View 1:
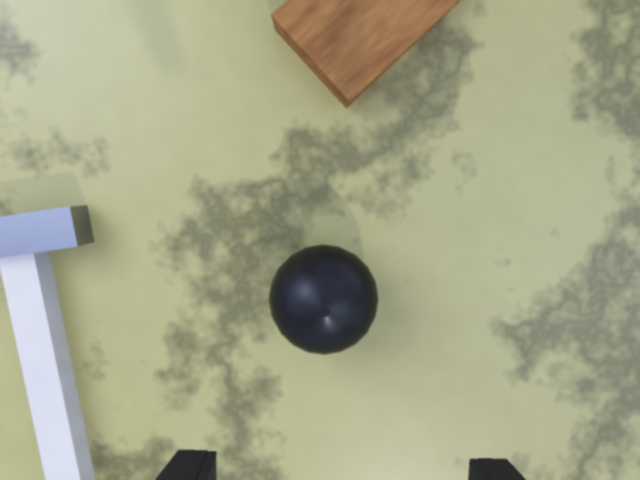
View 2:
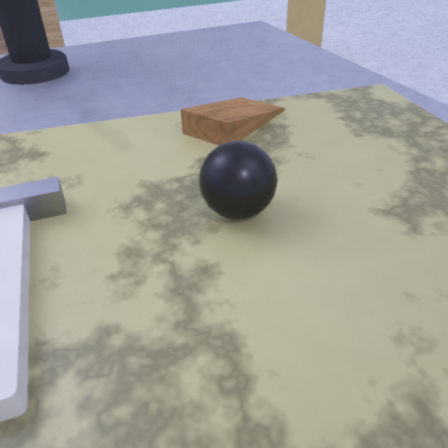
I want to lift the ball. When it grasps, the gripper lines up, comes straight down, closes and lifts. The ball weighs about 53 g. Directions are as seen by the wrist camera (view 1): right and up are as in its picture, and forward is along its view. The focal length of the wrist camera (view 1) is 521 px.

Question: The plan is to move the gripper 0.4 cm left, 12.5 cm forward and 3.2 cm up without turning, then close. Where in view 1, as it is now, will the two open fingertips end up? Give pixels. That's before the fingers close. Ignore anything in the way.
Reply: (257, 299) and (392, 303)

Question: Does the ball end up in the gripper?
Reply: Yes

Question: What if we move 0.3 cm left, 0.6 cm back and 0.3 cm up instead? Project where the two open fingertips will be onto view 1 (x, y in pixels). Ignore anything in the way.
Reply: (201, 466) and (463, 473)

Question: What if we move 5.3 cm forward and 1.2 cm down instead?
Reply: (244, 438) and (428, 444)

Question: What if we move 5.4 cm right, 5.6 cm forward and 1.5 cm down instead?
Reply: (386, 442) and (567, 448)

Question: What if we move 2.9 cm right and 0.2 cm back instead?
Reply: (320, 470) and (574, 477)
